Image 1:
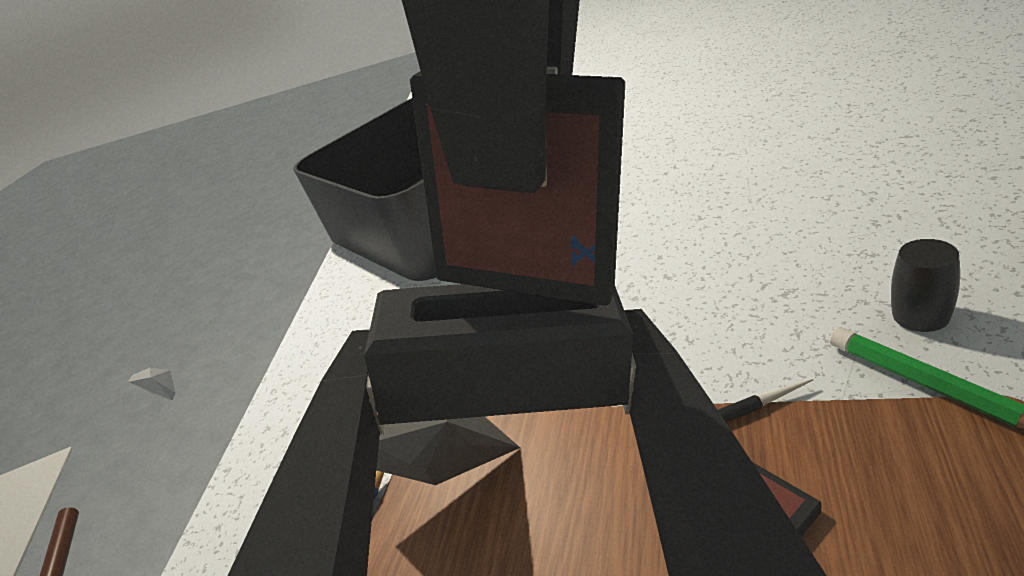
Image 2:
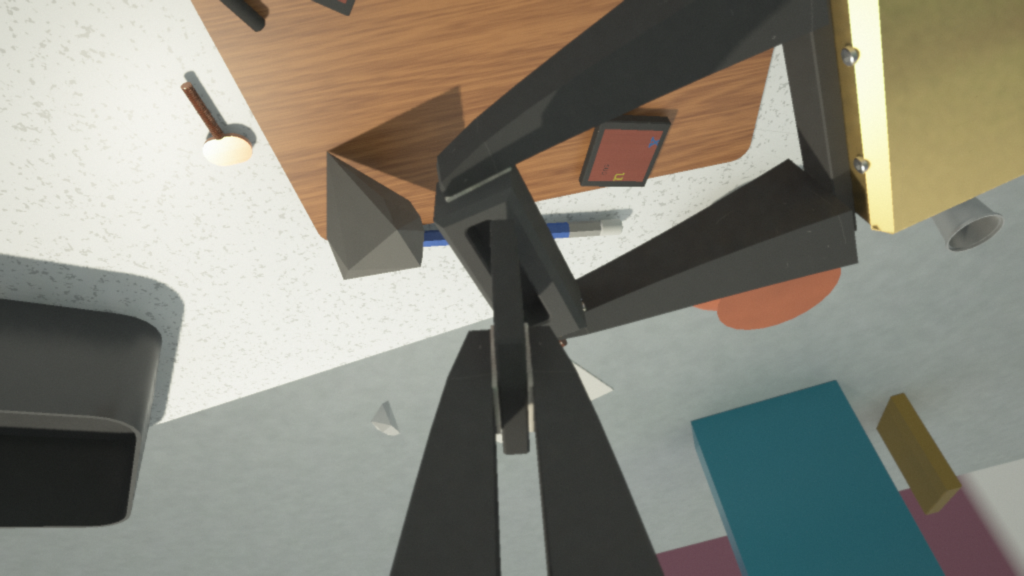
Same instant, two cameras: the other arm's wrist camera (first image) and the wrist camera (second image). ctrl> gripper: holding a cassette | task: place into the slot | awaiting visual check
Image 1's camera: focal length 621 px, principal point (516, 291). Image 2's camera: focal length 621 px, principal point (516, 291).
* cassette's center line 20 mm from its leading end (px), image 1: (519, 202)
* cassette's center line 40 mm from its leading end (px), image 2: (512, 387)
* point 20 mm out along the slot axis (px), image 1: (501, 221)
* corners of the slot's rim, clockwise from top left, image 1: (415, 298), (595, 285), (601, 306), (412, 320)
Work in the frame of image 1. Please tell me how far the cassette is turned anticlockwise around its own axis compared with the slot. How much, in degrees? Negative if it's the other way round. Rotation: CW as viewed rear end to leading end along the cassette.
-23
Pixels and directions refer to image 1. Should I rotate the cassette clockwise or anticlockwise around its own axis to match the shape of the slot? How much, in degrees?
anticlockwise, 23°
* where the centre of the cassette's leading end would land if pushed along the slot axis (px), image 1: (523, 301)
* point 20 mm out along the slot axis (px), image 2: (514, 326)
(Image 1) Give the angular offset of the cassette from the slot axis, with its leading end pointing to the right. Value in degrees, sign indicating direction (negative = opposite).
0
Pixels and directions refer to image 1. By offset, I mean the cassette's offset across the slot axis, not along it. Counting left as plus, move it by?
3.8 mm
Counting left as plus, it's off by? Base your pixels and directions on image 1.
-3.8 mm
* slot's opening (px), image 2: (510, 278)
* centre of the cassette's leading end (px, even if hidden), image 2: (506, 277)
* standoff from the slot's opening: 3.9 mm
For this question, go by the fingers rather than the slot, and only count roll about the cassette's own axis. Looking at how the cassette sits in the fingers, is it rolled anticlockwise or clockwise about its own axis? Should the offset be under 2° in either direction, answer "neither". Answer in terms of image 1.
neither
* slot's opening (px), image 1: (506, 302)
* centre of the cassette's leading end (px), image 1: (523, 286)
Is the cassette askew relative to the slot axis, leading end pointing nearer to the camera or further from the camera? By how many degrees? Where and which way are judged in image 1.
0°
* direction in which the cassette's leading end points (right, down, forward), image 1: [0.04, 0.83, 0.55]
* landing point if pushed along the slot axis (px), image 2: (505, 268)
